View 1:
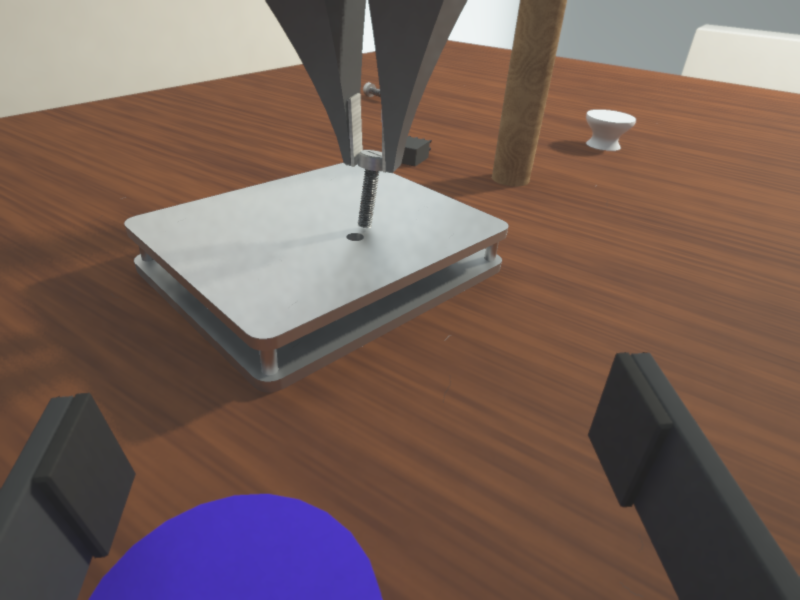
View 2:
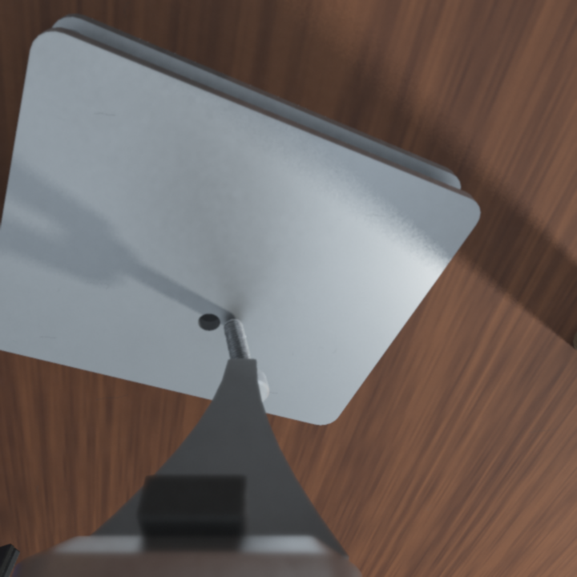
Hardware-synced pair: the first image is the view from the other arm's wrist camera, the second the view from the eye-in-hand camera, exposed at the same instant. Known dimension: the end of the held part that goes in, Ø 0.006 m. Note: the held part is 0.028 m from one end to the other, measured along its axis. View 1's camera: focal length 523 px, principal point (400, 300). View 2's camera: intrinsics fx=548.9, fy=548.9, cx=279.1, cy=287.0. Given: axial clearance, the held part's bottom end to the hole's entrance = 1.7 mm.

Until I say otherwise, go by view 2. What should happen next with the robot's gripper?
Tilt the held part's back end 9° left and 2° closer to the camera, pivoting on its tip. Shift the held part 7.4 mm left. Then push it straight in.
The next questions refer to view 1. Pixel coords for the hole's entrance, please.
(355, 236)
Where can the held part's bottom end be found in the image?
(364, 225)
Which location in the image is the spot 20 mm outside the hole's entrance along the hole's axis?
(355, 187)
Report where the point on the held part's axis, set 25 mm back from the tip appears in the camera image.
(373, 162)
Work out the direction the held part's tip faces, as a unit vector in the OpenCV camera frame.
[-0.16, 0.88, 0.45]
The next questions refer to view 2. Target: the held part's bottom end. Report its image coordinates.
(232, 325)
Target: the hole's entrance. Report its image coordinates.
(209, 322)
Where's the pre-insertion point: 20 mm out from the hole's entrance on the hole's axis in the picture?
(206, 367)
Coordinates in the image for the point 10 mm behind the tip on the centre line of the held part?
(238, 348)
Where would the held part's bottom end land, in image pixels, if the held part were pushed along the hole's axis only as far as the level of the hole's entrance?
(232, 322)
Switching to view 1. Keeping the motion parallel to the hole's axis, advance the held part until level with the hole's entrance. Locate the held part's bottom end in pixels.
(364, 229)
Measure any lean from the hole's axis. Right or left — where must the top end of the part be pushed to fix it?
It must be pushed to the left.
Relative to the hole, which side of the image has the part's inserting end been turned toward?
Left
